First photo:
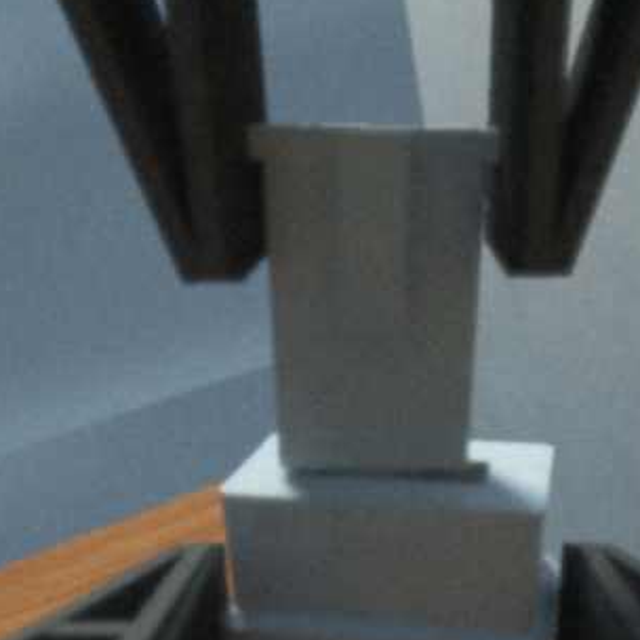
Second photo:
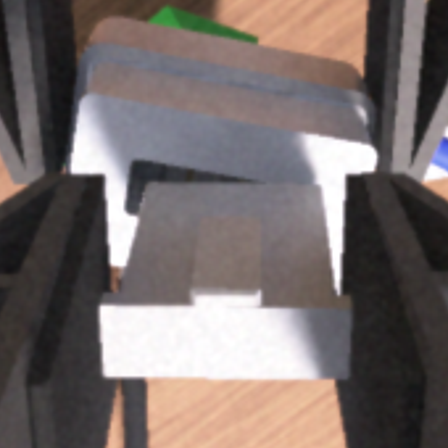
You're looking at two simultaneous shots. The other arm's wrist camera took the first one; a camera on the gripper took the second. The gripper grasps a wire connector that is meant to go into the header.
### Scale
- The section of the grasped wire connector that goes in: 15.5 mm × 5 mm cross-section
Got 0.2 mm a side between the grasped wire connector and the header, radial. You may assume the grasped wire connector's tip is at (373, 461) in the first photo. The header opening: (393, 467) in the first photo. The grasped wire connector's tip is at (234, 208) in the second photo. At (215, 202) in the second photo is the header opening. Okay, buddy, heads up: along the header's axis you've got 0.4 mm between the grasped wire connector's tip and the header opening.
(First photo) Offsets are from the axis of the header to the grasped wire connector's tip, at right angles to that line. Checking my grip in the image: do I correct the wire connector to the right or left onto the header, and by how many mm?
Right, 1.7 mm
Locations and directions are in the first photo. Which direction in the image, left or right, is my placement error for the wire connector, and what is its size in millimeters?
Left, 1.7 mm
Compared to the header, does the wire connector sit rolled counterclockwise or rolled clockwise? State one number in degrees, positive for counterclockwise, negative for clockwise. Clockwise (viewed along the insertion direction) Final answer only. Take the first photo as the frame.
11.2
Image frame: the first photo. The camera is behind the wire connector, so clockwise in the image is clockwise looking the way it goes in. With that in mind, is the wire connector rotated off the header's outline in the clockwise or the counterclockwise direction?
It's rotated off in the counterclockwise direction.
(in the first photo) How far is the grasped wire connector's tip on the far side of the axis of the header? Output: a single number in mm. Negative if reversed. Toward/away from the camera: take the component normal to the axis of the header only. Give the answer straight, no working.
0.4
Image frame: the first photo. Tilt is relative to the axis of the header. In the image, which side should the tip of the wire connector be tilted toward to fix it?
Right
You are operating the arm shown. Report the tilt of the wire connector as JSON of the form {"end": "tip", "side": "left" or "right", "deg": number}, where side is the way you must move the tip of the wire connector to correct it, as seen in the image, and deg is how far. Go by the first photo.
{"end": "tip", "side": "right", "deg": 2.0}
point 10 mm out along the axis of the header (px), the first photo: (391, 344)
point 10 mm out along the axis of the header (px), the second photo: (214, 248)
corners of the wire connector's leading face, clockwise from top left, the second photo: (146, 181), (323, 182), (321, 235), (148, 233)
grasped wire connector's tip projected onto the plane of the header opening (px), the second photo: (234, 206)
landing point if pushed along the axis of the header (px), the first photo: (373, 466)
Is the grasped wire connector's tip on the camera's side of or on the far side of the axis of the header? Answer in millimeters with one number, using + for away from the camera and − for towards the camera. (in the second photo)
0.4
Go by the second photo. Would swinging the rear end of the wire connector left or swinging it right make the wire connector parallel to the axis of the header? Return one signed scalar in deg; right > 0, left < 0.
2.0
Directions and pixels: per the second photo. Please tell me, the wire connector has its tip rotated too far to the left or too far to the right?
Too far to the right.
